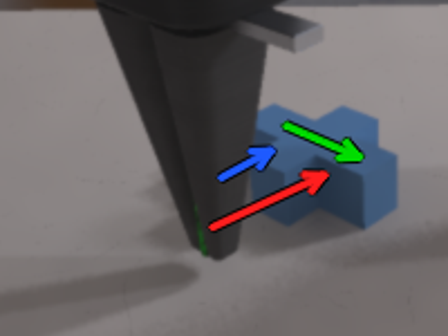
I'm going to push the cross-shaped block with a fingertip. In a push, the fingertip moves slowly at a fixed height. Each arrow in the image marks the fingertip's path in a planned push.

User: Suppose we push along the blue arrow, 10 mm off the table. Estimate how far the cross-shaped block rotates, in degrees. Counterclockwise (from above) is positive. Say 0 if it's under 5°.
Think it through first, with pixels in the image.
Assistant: The push goes from (221, 177) to (271, 150).
In the image, it goes mostly right.
The center of mass is at (316, 163). Projected to the push's height, it's at (317, 172).
The push's line passes above the center of mass.
Pushing right, above the center of mass, turns it clockwise.
Answer: -24
